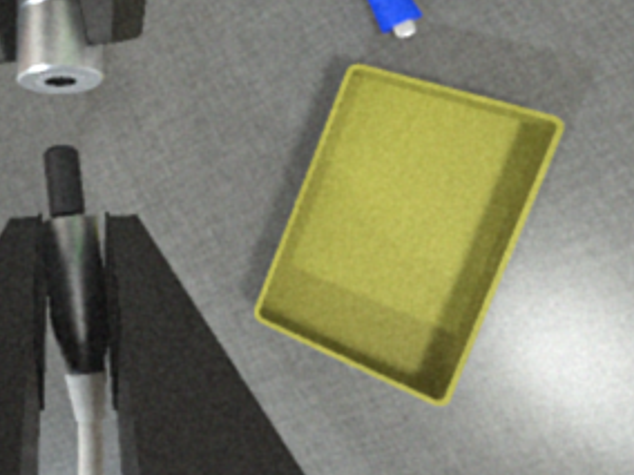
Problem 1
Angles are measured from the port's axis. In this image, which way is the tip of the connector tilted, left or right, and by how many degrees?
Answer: Left, 5 degrees
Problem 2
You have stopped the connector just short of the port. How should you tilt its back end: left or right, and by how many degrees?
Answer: Left, 5°
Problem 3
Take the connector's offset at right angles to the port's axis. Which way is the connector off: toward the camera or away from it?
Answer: Toward the camera, 9 mm.
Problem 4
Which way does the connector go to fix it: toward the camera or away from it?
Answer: Away from the camera, 9 mm.
